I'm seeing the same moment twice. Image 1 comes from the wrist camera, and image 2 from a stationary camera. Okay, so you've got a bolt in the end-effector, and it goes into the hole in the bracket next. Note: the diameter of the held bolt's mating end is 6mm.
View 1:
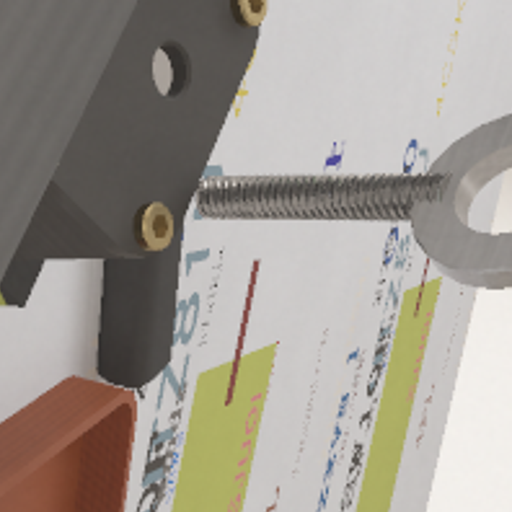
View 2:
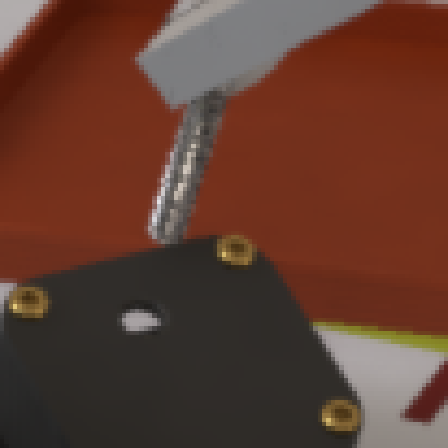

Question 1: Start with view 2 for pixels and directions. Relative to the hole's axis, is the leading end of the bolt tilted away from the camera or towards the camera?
Towards

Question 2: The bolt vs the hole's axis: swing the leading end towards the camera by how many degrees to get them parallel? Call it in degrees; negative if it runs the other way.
-2.8
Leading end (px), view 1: (208, 197)
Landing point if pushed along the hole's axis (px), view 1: (200, 198)

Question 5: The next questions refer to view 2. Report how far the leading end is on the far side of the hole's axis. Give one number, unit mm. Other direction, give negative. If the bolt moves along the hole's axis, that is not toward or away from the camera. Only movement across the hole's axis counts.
18
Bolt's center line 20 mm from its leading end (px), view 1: (343, 197)
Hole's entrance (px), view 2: (144, 316)
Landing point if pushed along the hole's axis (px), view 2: (165, 238)
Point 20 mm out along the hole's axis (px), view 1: (307, 50)

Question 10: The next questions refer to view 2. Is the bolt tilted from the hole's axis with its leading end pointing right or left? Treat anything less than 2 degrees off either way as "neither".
neither
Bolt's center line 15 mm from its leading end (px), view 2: (187, 165)
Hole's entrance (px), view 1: (172, 70)
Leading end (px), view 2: (166, 233)
